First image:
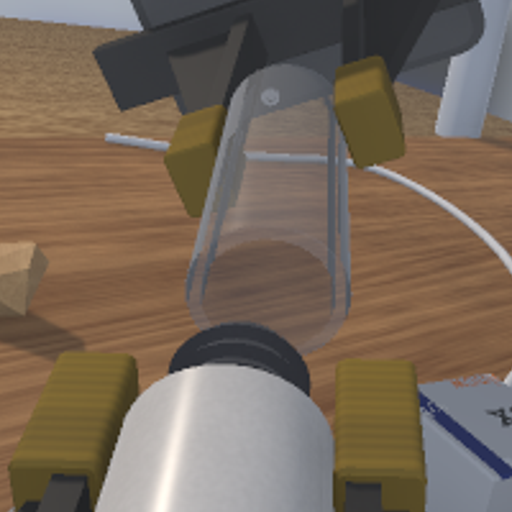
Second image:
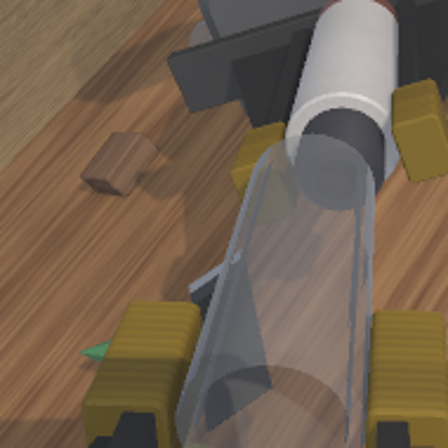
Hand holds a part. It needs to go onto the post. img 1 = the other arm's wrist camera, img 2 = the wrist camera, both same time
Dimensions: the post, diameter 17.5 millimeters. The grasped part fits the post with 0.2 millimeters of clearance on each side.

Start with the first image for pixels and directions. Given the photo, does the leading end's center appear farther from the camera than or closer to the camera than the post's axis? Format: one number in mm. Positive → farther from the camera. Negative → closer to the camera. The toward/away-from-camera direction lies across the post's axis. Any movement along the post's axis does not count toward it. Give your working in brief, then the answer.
The first image: leading end at (268, 296), post at (241, 365)
The second image: leading end at (312, 188), post at (338, 180)
Let g be the gap along the axis, d the offset away from the first image's camera, and s the offset to the right in the first image
s ≈ 1.9 mm
In the first image it looks 9.0 mm out along the axis: 0.66 g - 0.75 d + 0.01 s = 9.0
In the second image it looks 2.1 mm out along the axis: 0.53 g + 0.7 d + 0.48 s = 2.1
Solving: g = 8.4 mm, d = -4.6 mm
So: -4.6
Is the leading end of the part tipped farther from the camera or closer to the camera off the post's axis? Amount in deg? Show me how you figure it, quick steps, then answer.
Leading end at (268, 296)
50 mm back along its center line: (286, 124)
If it were straight, that would be at (292, 129)
The difference has a component of 4.0 px closer to the camera
At about 4.85 px/mm, that's 4.0 / 4.85 = 0.8 mm
Its tail end leans asin(0.8 / 50) = 1° that way, so its leading end points farther from the camera
So: Farther, 1°
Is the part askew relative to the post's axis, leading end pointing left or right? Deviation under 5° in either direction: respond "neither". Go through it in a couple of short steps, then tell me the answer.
Leading end at (268, 296)
50 mm back along its center line: (286, 124)
If it were straight, that would be at (292, 129)
The difference has a component of 6.3 px left
At about 5.39 px/mm, that's 6.3 / 5.39 = 1.2 mm
Its tail end leans asin(1.2 / 50) = 1° that way, so its leading end points right
So: neither
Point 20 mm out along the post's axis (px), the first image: (257, 271)
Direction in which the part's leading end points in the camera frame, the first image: [0.00, 0.38, -0.93]
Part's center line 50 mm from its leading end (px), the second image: (274, 408)
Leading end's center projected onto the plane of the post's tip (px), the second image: (317, 164)
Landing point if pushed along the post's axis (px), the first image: (262, 338)
